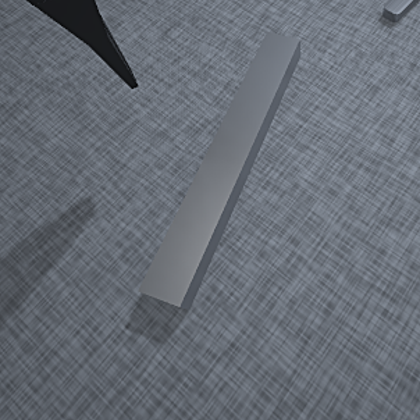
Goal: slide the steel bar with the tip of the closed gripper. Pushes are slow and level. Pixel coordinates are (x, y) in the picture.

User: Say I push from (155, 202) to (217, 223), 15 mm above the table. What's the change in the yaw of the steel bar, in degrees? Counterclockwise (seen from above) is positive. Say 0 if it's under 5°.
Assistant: 16
